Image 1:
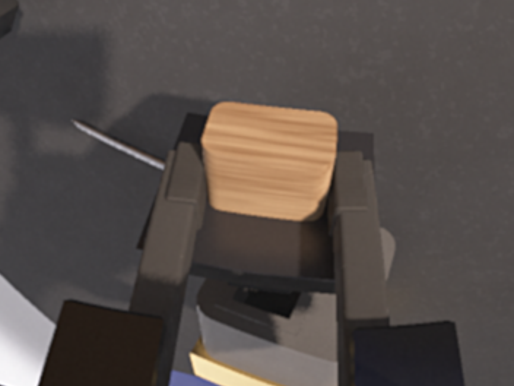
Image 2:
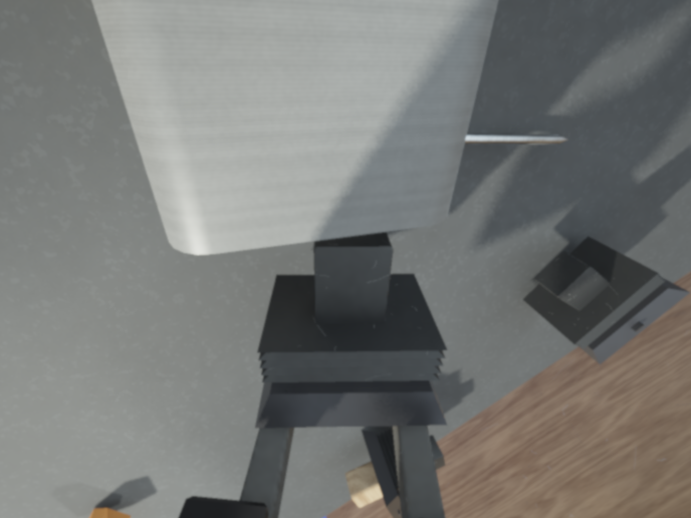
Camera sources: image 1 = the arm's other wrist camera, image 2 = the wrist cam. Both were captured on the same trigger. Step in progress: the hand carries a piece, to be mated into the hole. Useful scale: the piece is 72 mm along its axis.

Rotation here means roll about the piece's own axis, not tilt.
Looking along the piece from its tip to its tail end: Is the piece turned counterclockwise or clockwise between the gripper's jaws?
Counterclockwise
